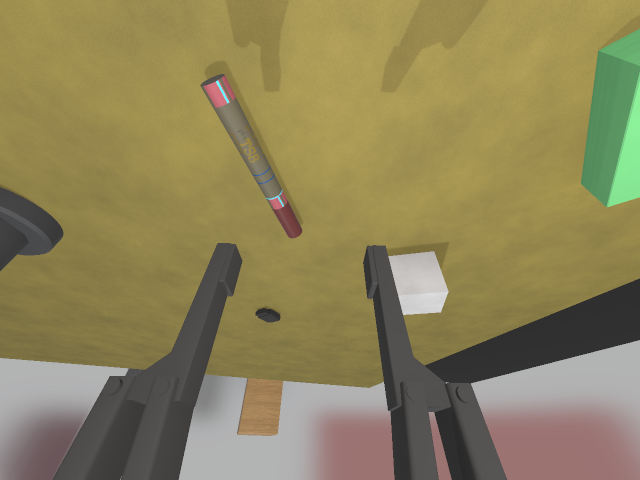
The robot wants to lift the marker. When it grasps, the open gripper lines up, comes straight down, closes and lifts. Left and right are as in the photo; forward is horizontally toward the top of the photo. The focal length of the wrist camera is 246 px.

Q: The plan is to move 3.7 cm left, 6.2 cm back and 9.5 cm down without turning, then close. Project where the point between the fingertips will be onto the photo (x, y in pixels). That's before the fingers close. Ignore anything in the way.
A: (272, 211)

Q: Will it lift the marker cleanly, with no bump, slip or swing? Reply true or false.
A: true
